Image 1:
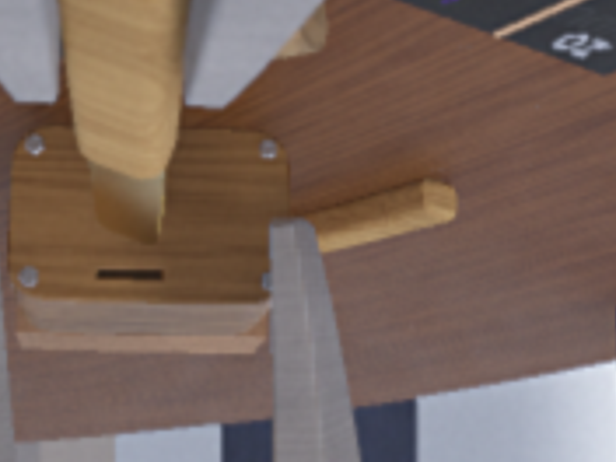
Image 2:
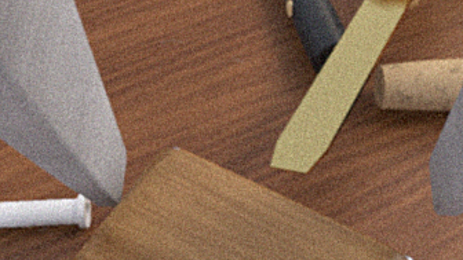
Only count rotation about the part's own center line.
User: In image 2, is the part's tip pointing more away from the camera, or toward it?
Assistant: Toward

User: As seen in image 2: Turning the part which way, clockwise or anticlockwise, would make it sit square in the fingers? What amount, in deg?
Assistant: 21° clockwise

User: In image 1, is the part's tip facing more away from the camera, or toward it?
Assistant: Away

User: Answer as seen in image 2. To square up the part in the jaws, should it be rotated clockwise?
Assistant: Yes

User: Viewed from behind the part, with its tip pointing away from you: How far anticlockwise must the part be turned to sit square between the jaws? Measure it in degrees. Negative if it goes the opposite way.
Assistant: 21

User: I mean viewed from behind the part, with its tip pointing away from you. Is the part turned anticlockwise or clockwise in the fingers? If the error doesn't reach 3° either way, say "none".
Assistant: Clockwise
